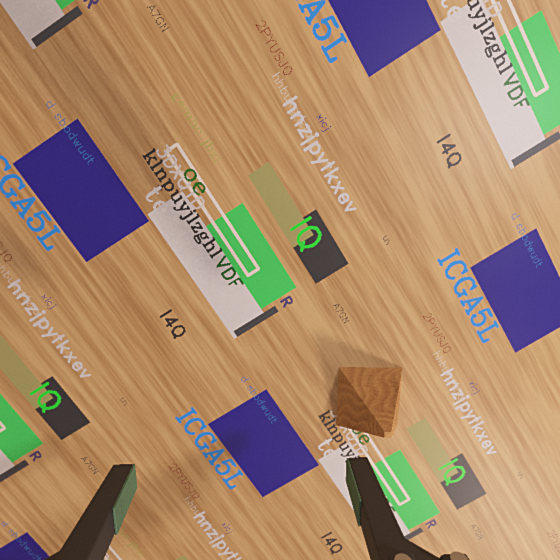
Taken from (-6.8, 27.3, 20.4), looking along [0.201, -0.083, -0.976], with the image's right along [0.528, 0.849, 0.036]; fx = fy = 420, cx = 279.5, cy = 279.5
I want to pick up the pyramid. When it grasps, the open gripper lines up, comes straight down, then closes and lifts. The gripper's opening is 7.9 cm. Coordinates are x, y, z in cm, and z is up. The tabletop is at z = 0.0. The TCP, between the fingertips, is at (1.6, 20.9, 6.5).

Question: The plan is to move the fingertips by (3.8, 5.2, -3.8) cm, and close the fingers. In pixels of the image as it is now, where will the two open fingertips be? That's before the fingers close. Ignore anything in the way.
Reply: (298, 427) and (463, 423)

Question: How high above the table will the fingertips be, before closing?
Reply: 2.7 cm

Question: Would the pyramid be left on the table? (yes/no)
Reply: no
